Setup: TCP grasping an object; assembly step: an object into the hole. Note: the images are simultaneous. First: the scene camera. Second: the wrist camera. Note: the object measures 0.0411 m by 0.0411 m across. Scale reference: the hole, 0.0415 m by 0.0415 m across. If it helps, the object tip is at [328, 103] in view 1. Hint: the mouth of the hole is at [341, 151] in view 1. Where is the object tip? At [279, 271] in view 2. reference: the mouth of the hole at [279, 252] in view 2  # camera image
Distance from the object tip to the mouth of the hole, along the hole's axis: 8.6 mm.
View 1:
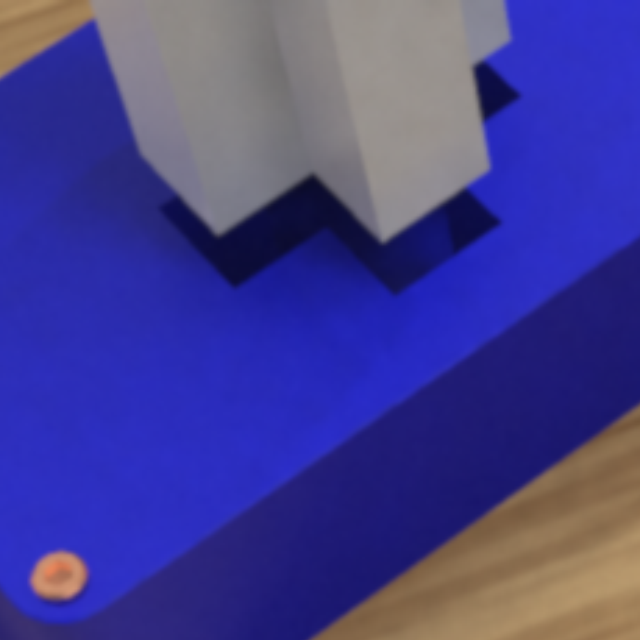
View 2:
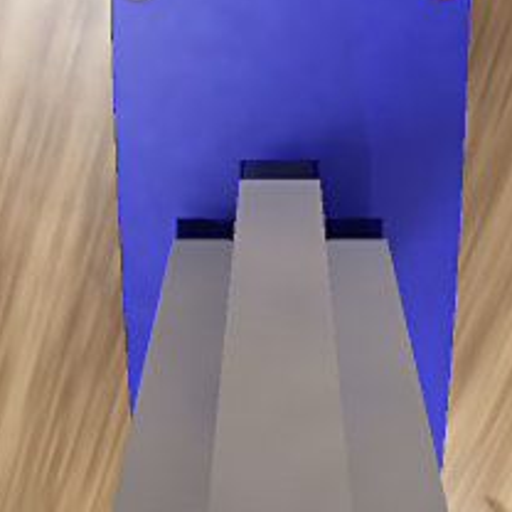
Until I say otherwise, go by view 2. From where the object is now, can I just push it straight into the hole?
Yes. It's lined up and straight, so push it straight in.
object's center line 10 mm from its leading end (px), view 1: [314, 45]
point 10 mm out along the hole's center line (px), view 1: [327, 95]
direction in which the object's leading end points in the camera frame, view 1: [0.05, 0.48, 0.87]
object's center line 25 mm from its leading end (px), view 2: [279, 336]
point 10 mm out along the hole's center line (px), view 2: [279, 275]
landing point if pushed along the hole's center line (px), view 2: [279, 252]
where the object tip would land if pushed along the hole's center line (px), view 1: [340, 151]
